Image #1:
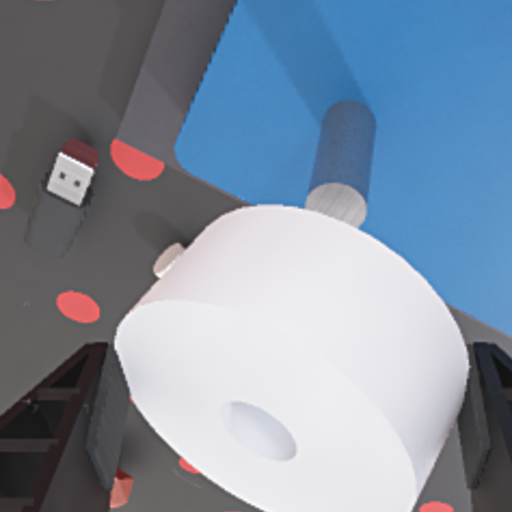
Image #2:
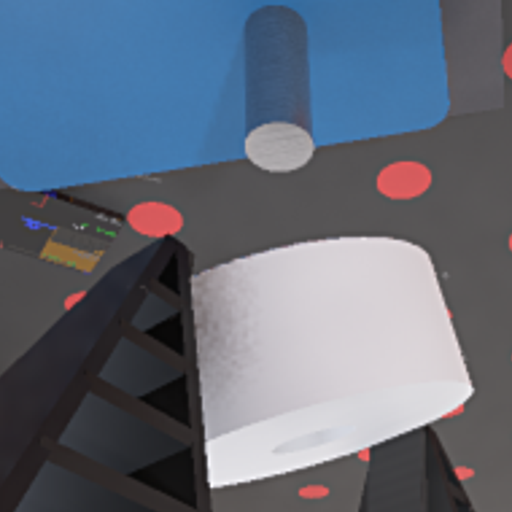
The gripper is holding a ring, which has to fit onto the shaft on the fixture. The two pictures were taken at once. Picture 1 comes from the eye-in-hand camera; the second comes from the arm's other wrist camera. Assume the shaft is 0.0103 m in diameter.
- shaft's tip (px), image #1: (335, 209)
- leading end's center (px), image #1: (322, 336)
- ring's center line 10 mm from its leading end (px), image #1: (289, 385)
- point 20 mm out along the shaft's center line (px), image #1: (322, 292)
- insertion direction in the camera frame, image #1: [0.12, -0.79, 0.60]
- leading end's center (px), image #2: (275, 310)
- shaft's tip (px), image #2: (279, 147)
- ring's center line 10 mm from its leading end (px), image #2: (296, 379)
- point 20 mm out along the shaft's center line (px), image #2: (282, 255)
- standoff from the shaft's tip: 29.4 mm
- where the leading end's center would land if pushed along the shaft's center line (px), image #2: (271, 145)
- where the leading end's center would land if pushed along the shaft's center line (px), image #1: (342, 207)
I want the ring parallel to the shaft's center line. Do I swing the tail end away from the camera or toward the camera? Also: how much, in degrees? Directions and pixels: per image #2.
toward, 15°
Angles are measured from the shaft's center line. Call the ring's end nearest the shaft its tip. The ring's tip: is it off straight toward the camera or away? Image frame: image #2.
Toward, by 15°.
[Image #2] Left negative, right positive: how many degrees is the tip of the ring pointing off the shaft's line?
-14°
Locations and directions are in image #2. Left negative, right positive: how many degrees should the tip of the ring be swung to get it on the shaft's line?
14°
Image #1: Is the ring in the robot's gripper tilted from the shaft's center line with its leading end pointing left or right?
right
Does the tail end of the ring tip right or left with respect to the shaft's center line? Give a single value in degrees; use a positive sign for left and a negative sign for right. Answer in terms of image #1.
20
